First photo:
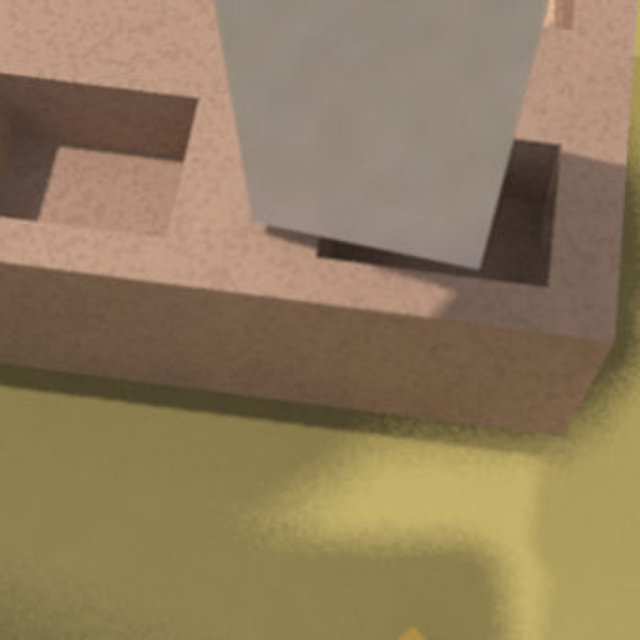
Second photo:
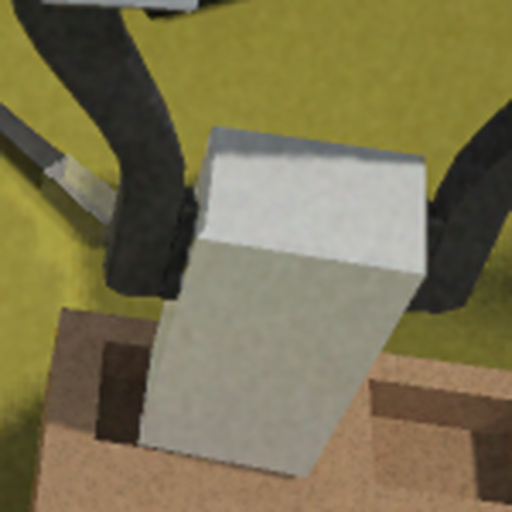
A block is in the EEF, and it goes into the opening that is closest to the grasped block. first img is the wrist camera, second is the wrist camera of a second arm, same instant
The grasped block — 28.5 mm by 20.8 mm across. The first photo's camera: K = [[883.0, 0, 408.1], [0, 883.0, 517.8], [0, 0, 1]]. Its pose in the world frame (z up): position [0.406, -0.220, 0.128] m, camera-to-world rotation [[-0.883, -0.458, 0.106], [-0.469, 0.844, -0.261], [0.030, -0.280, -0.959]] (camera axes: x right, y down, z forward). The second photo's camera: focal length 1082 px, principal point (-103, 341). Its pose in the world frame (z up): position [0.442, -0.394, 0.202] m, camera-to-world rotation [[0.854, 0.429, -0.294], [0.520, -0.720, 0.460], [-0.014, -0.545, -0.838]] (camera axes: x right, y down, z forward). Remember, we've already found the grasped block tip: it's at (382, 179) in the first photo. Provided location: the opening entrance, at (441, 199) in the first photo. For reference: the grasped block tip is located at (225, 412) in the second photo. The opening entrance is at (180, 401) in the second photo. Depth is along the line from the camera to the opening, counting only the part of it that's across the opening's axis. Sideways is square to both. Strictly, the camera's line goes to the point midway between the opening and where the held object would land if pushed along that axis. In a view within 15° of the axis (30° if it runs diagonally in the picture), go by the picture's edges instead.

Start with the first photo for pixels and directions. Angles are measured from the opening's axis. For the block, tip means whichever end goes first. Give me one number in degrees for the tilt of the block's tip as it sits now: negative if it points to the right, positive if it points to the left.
+2°

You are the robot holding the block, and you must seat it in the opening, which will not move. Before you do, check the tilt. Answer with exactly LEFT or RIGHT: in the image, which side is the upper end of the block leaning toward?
RIGHT

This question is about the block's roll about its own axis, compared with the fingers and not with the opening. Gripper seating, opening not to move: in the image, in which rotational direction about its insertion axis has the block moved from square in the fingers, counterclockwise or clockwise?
Clockwise

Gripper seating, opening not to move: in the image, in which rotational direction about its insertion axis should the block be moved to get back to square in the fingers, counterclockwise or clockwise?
Counterclockwise

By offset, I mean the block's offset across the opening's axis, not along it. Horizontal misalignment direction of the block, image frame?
left

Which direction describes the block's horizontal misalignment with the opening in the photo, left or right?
Left

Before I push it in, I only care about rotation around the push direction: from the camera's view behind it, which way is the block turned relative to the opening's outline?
Clockwise

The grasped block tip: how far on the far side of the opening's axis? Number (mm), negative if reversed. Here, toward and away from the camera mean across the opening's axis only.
+1.9

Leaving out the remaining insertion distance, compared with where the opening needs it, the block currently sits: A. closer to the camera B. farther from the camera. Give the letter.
B

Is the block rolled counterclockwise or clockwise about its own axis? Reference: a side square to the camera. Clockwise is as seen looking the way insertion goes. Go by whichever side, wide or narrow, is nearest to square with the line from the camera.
Clockwise
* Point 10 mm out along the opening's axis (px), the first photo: (447, 146)
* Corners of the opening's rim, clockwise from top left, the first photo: (340, 116), (561, 144), (548, 287), (315, 257)
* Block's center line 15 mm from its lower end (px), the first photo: (387, 93)
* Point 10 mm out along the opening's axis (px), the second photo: (192, 372)
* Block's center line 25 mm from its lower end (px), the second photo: (257, 333)
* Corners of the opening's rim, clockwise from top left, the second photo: (104, 340), (263, 363), (263, 466), (94, 440)
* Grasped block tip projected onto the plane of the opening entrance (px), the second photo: (224, 414)
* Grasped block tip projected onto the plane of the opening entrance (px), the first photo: (382, 183)
